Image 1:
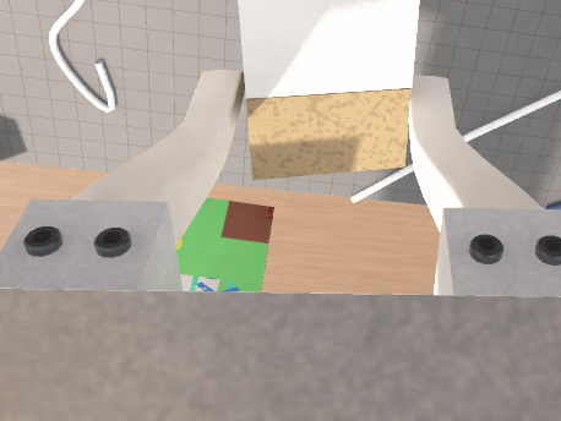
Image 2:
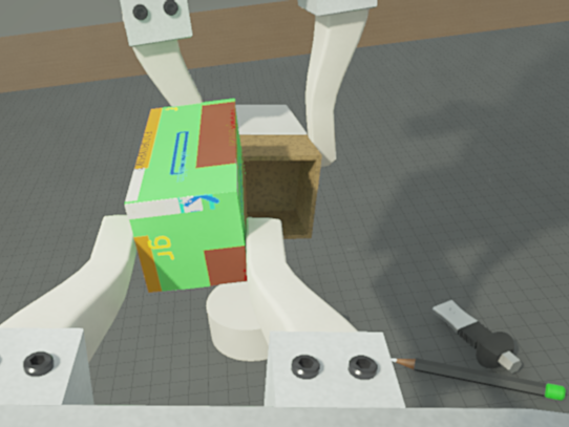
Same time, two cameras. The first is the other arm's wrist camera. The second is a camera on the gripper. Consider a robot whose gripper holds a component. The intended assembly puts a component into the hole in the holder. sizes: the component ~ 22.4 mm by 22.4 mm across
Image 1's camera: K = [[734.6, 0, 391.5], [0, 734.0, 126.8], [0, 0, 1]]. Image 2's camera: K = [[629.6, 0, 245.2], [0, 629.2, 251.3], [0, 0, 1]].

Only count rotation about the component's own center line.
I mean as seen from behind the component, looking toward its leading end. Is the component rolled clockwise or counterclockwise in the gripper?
Counterclockwise
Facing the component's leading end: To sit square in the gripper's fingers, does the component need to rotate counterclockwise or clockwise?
Counterclockwise
